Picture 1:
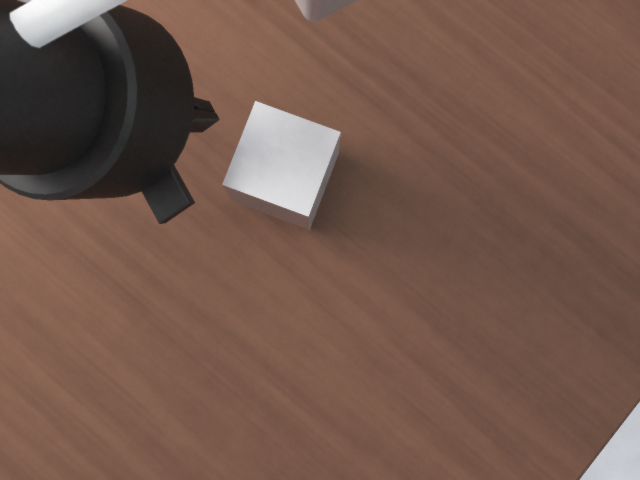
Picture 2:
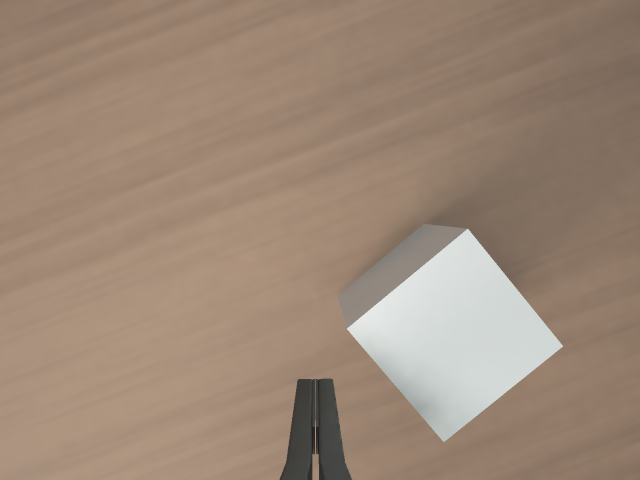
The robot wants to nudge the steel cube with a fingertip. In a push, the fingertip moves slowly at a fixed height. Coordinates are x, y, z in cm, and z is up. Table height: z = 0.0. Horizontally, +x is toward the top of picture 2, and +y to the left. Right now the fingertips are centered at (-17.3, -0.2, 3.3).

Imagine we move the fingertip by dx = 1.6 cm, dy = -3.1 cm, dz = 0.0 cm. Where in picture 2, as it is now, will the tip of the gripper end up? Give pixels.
(405, 346)

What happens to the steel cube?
It slides along with almost no turn.
